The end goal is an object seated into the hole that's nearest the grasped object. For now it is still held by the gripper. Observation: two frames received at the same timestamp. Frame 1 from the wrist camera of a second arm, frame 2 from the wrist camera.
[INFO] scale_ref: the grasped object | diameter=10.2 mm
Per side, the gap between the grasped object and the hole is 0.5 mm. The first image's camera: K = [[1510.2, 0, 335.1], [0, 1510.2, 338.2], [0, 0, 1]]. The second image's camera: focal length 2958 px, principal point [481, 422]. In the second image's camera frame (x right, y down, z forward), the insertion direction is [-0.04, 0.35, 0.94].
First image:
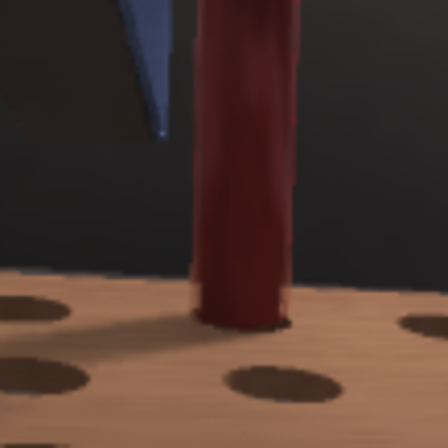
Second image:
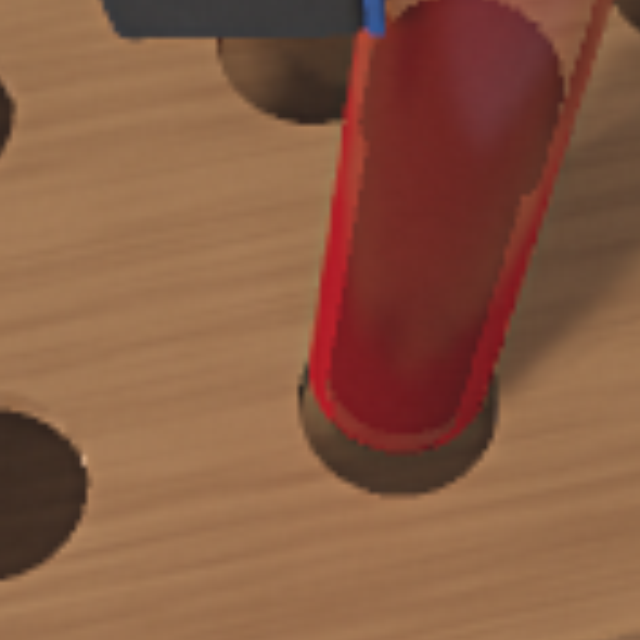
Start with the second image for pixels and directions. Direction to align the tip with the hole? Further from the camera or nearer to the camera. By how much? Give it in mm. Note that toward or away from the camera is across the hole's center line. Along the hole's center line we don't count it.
nearer, 1.6 mm
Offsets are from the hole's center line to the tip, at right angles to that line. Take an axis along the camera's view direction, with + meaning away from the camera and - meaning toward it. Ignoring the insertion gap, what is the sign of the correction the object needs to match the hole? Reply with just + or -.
-
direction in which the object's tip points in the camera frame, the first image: [-0.04, 0.97, 0.24]
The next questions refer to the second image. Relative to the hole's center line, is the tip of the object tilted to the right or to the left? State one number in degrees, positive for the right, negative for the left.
-4
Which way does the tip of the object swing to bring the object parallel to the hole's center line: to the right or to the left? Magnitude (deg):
right, 4°
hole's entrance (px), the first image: [239, 318]
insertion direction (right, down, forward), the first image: [-0.10, 0.96, 0.26]
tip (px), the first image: [239, 317]
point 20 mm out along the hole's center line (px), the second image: [406, 257]
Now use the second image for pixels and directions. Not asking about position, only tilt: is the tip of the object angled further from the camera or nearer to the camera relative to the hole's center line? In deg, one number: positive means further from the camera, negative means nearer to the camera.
1
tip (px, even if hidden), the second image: [398, 372]
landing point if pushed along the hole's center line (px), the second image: [398, 375]
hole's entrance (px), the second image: [399, 401]
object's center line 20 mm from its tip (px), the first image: [244, 128]
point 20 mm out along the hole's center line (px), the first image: [256, 131]
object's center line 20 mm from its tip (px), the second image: [431, 232]
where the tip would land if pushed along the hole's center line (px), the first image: [239, 322]
